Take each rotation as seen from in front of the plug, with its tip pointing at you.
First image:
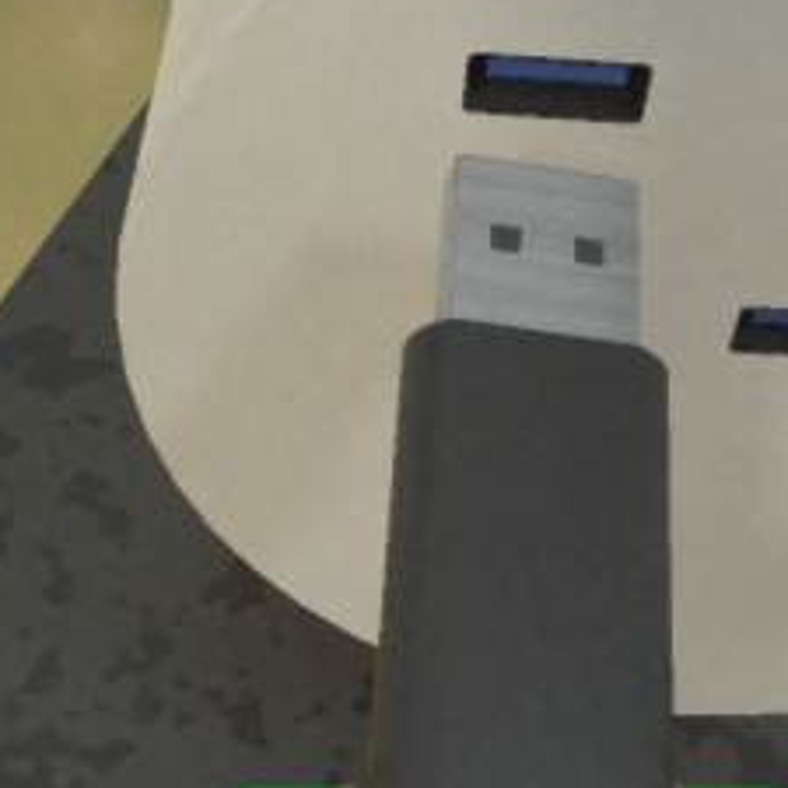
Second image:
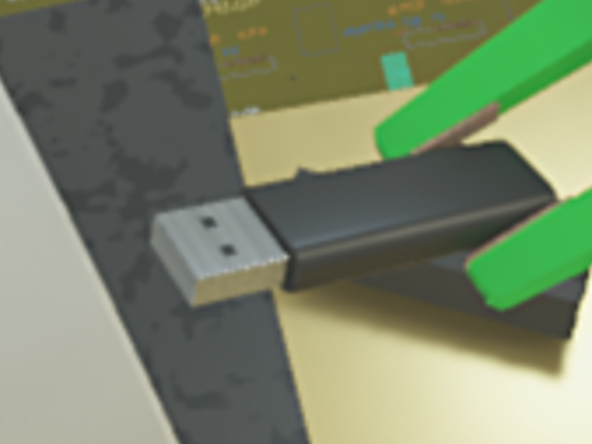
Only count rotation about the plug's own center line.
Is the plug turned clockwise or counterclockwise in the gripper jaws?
counterclockwise
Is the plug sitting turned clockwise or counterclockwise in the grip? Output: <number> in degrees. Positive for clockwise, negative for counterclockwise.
-11.0
